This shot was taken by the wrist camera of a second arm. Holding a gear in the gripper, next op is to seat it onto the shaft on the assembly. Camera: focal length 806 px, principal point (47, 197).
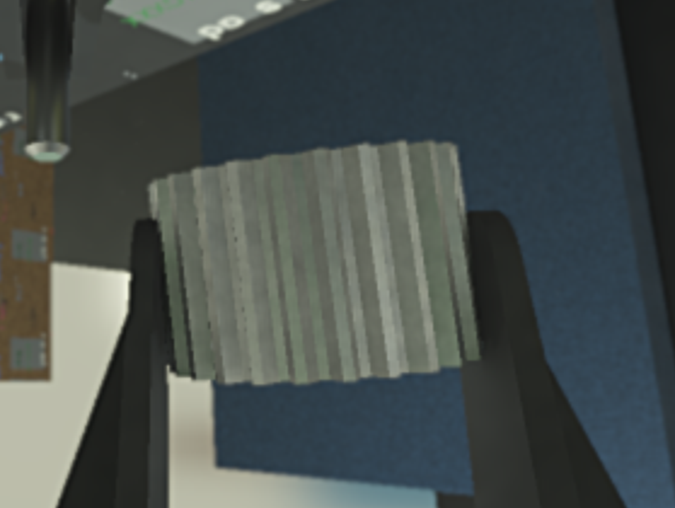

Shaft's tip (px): (47, 156)
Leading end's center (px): (294, 169)
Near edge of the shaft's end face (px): (45, 152)
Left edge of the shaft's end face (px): (33, 157)
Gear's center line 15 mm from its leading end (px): (313, 319)
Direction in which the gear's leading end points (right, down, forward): [-0.10, -0.99, 0.10]
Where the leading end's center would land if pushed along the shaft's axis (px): (289, 116)

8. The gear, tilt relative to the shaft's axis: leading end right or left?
Left

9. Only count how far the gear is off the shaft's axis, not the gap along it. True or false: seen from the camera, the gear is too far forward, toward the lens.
True

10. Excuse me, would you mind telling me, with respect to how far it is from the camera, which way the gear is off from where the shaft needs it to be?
Too near the camera

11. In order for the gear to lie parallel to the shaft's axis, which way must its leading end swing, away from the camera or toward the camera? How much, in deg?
Away, 11 degrees
